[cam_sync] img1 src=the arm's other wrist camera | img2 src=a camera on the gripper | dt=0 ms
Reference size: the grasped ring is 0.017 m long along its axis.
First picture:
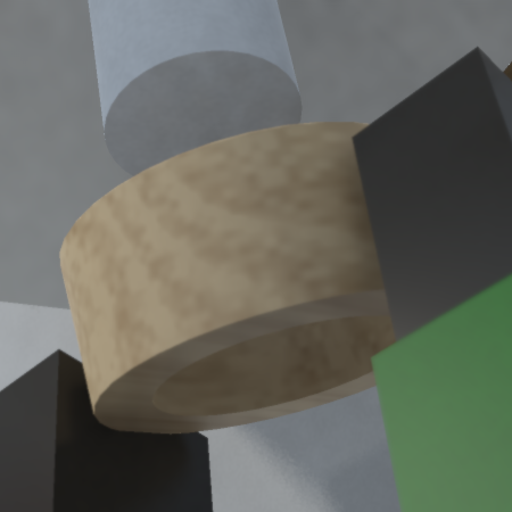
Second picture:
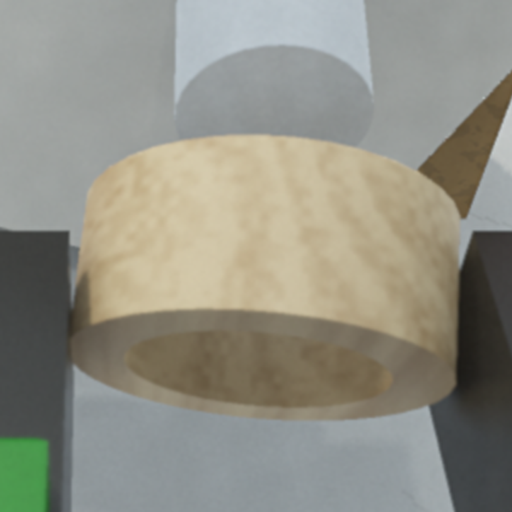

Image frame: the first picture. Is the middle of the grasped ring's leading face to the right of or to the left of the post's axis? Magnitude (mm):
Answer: right, 2 mm
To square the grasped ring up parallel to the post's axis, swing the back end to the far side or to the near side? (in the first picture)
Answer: near side
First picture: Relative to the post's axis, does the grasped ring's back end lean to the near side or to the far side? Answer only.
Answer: far side
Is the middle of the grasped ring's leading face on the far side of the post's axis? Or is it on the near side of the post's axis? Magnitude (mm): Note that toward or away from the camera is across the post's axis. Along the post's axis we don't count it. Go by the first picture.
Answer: far side, 4 mm
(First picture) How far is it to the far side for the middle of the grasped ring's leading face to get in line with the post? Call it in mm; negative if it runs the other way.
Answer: -4
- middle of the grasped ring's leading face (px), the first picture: [241, 220]
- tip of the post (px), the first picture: [203, 124]
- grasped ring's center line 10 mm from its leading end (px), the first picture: [266, 307]
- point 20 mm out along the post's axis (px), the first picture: [230, 276]
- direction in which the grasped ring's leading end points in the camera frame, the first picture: [-0.22, -0.92, 0.32]
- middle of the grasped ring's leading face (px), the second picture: [268, 221]
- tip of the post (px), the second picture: [273, 117]
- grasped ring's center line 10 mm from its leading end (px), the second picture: [261, 309]
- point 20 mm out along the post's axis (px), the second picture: [278, 269]
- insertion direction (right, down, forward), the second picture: [0.05, -0.85, 0.52]
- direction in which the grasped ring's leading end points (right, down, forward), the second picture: [0.12, -0.95, 0.29]
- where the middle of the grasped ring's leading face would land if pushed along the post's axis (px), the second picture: [266, 142]
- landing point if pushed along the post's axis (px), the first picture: [226, 142]
